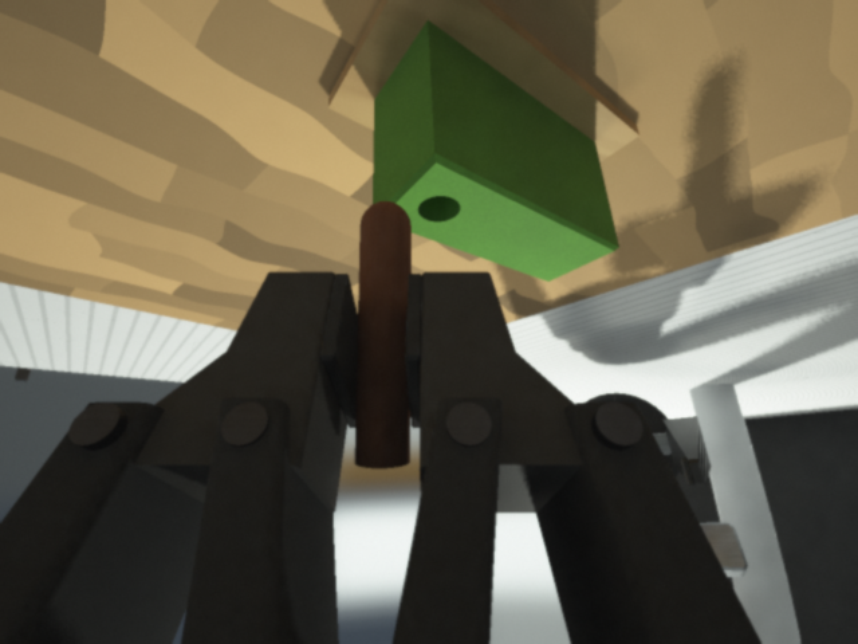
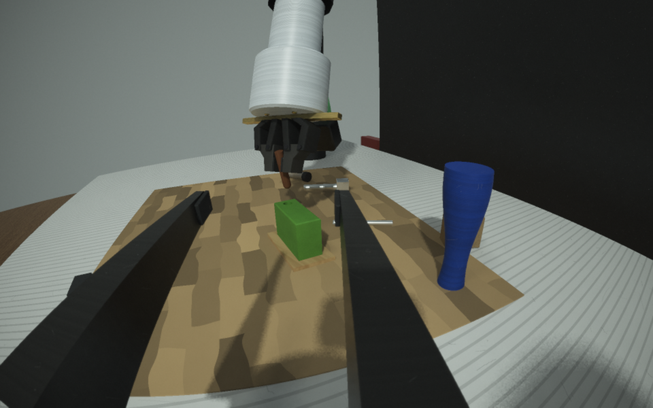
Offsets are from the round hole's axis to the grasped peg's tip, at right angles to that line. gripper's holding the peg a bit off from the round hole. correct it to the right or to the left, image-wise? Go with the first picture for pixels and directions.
to the right

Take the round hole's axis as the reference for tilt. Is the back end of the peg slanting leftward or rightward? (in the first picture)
It slants leftward.

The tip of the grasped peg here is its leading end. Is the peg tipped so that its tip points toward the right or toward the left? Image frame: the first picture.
Its tip points toward the right.

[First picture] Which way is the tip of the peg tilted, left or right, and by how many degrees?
Right, 2 degrees

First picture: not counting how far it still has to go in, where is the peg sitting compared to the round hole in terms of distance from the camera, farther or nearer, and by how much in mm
nearer, 15.7 mm

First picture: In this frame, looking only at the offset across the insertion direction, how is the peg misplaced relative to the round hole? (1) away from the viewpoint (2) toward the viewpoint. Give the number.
2

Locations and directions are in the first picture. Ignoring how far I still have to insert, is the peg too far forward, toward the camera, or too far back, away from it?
It's too far forward.

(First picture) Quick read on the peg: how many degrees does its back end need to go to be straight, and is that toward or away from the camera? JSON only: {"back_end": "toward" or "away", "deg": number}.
{"back_end": "toward", "deg": 13}
